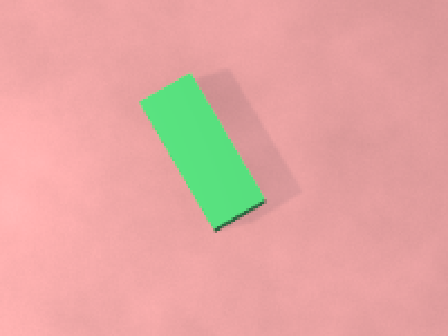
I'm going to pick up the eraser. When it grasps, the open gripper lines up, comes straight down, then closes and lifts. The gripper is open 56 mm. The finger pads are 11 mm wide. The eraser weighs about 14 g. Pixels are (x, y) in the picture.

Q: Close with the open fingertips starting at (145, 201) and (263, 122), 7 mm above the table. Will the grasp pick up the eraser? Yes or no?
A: Yes
